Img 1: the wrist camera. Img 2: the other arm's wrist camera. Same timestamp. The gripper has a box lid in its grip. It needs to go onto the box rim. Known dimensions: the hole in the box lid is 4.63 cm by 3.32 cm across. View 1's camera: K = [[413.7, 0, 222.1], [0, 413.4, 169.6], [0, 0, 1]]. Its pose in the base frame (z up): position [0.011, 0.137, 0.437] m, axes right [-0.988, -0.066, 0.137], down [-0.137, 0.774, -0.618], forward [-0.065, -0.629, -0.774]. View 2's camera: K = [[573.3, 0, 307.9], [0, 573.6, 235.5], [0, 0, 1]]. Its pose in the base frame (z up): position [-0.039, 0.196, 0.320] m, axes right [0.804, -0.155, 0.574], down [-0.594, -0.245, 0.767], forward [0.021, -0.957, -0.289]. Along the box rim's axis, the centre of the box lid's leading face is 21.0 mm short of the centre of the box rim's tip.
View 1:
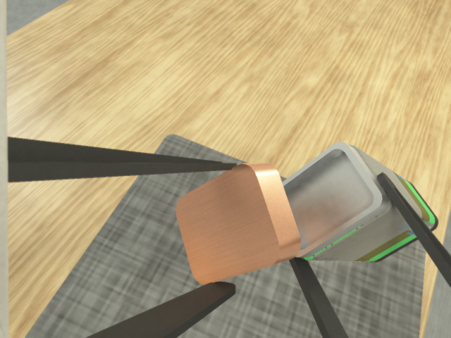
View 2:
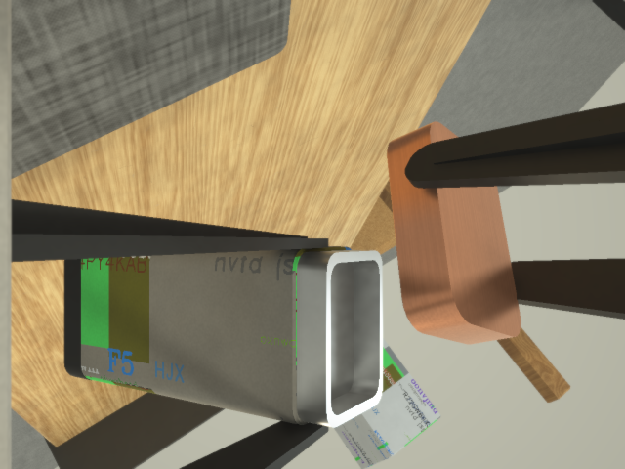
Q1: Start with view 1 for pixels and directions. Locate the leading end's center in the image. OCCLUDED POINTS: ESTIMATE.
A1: (243, 223)
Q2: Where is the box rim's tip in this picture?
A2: (317, 199)
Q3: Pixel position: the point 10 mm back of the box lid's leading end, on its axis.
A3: (225, 226)
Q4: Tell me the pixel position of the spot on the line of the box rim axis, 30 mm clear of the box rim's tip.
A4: (283, 189)
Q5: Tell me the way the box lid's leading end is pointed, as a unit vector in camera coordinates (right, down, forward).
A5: [0.72, -0.06, 0.69]
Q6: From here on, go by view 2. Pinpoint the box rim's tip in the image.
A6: (357, 333)
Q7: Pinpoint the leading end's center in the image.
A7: (432, 242)
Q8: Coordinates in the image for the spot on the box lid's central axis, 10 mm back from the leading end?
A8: (468, 232)
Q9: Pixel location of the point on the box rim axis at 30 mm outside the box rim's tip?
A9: (464, 344)
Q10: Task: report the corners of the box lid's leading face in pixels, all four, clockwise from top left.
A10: (383, 131), (453, 178), (479, 347), (404, 329)
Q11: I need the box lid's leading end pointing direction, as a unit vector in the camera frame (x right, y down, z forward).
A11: [-0.75, 0.27, 0.60]
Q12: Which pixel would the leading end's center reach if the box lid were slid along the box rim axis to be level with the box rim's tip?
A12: (360, 242)
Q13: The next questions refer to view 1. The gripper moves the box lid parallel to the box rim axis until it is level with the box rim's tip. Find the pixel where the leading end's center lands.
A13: (269, 227)
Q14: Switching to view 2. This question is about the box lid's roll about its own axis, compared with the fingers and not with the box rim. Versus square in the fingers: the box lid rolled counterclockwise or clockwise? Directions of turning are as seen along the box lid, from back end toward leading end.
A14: counterclockwise
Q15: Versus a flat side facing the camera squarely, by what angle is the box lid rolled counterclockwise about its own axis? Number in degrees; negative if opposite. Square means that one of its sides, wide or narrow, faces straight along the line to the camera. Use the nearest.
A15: -22
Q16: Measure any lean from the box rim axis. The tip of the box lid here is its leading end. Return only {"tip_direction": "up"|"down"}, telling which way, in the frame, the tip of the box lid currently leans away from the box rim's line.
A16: {"tip_direction": "down"}
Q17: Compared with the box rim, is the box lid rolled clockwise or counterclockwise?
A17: clockwise
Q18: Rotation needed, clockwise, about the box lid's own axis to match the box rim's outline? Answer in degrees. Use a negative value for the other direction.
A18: -16
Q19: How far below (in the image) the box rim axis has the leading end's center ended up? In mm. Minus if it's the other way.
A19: -25.2
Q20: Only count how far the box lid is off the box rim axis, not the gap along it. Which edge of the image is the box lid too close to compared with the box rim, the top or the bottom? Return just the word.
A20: top
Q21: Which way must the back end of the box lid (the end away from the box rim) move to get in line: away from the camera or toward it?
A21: Away from the camera
